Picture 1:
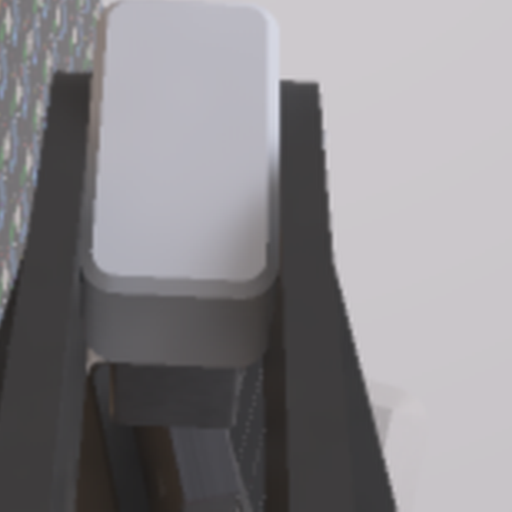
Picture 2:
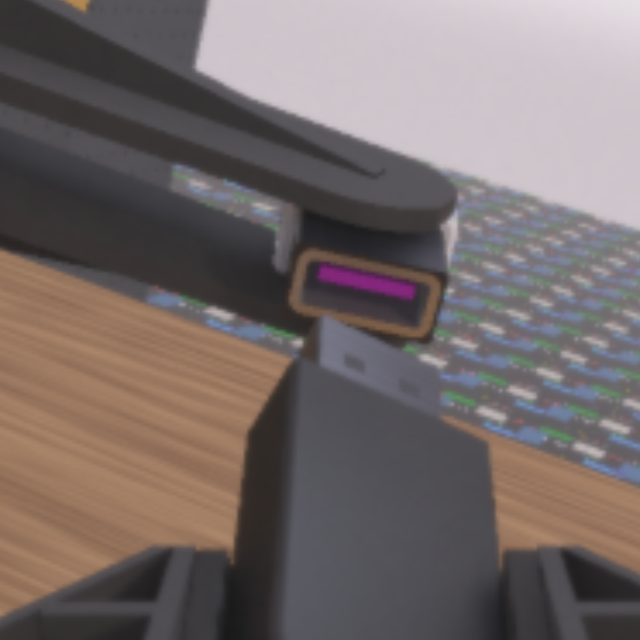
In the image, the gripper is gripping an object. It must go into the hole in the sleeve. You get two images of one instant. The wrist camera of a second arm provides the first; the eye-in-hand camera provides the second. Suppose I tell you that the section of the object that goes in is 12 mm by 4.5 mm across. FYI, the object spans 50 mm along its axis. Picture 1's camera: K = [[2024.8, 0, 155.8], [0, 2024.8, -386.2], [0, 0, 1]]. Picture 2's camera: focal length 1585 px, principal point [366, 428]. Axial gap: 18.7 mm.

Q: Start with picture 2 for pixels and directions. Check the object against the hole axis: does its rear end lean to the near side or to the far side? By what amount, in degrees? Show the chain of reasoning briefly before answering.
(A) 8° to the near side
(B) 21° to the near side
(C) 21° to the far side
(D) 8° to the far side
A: If it were straight, the object would be seen about 25° from end-on
It's seen about 33° from end-on
Its rear end leans 33 - 25 = 8° to the far side, so its tip points to the near side
So: D

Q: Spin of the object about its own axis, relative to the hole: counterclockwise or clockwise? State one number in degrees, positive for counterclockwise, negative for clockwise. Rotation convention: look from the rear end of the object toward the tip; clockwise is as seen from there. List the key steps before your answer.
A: Across its tip, its midline runs from [309, 331] to [428, 386]
Matched to the hole, that would run from [302, 345] to [435, 372]
So it's rolled about 15° clockwise
So: -15

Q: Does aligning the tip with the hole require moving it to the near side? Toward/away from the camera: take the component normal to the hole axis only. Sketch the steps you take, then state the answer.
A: Picture 2: tip at [369, 359], hole at [365, 294]
Picture 1: tip at [194, 414], hole at [177, 308]
Let g be the gap along the axis, d the offset away from picture 2's camera, and s the offset to the right in picture 2
s ≈ 0.4 mm
In picture 2 it looks 5.7 mm out along the axis: 0.38 g + 0.93 d = 5.7
In picture 1 it looks 7.3 mm out along the axis: 0.39 g - 0.21 d - 0.9 s = 7.3
Solving: g = 18.8 mm, d = -1.6 mm
So: no

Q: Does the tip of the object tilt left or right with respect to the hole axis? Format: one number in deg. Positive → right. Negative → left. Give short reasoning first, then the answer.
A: Tip at [369, 359]
30 mm back along its center line: [367, 582]
If it were straight, that would be at [370, 534]
The difference has a component of 3.4 px left
At about 13.88 px/mm, that's 3.4 / 13.88 = 0.2 mm
Its rear end leans asin(0.2 / 30) = 0° that way
So: 0
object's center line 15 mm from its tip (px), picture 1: [163, 479]
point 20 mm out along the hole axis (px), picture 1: [173, 421]
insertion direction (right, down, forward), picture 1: [0.01, -0.67, -0.74]
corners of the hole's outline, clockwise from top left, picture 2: [308, 257], [432, 284], [420, 329], [298, 303]
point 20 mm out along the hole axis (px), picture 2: [364, 380]
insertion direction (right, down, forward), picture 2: [0.00, -0.46, 0.89]
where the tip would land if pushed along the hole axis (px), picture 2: [369, 280]
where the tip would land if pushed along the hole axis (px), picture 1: [200, 308]
